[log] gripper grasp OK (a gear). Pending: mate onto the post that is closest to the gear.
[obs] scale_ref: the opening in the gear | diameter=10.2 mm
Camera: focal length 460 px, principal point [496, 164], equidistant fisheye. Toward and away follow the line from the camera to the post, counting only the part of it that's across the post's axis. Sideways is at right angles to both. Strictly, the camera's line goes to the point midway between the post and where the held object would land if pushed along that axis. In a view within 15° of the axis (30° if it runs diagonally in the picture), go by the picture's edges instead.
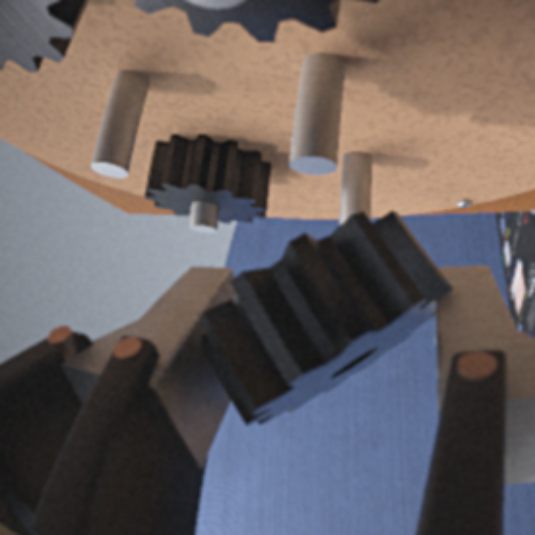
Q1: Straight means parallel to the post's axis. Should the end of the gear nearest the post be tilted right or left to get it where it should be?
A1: right
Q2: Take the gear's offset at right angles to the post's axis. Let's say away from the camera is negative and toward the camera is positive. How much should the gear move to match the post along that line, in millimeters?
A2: -2.8 mm
